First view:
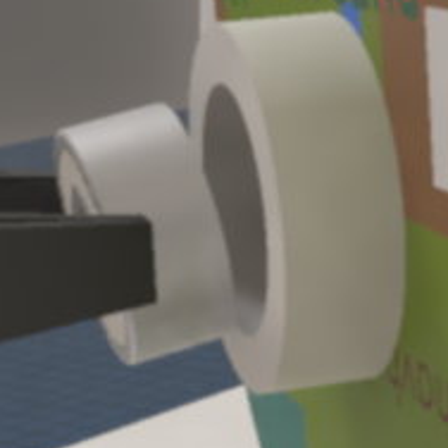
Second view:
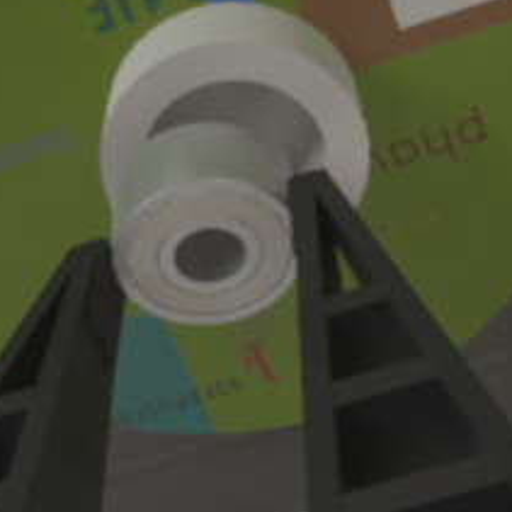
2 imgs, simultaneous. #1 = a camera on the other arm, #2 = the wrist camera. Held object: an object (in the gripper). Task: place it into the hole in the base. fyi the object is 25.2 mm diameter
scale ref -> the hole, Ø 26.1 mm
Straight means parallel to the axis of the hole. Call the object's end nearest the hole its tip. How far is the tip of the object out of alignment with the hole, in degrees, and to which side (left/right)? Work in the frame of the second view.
5 degrees, left
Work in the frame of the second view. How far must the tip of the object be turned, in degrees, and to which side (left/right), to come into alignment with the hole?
5 degrees, right
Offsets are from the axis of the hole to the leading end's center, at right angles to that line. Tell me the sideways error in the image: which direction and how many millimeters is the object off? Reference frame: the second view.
Left, 4.2 mm
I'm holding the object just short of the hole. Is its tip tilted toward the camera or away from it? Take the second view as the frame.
Toward the camera.
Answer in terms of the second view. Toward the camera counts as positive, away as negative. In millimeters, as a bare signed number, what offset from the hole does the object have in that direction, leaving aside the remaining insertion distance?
-3.0
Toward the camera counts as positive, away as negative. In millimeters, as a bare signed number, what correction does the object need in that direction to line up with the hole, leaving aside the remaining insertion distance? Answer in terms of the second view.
3.0
